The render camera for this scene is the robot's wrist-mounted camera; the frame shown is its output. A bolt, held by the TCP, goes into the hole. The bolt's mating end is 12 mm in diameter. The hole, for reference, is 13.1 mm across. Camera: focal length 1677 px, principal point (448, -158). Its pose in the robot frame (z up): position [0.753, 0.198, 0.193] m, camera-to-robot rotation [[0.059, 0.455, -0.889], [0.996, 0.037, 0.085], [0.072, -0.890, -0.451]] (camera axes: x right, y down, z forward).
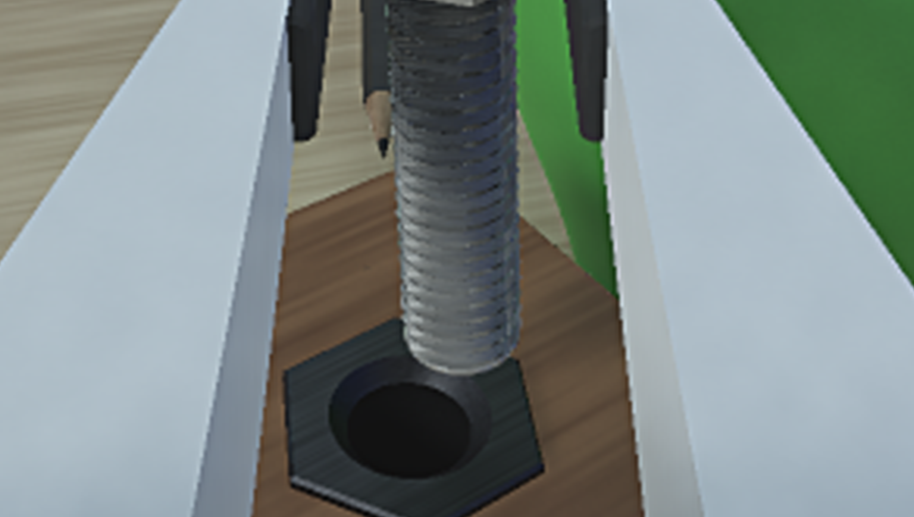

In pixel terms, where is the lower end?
(462, 334)
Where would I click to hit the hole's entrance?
(410, 414)
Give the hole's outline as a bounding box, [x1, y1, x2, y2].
[347, 368, 473, 463]
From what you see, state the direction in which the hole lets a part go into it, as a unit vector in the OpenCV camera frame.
[-0.07, 0.89, 0.45]
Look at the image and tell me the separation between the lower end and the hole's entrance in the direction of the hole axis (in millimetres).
11.4 mm
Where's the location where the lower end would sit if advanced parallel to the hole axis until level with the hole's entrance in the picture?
(454, 417)
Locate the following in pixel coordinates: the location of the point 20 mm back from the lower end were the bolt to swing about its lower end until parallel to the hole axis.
(478, 175)
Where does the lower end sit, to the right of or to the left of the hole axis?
Right
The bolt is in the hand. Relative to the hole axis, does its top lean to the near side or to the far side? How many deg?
Near side, 1 degree
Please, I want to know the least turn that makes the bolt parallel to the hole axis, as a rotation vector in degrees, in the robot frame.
[-6, -1, 0]
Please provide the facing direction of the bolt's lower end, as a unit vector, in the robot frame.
[-0.01, 0.10, -0.99]
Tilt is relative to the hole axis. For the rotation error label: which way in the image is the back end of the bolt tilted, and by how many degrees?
Left, 6°
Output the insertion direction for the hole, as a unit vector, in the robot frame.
[0.00, 0.00, -1.00]
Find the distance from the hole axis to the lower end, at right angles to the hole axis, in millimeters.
4.5 mm
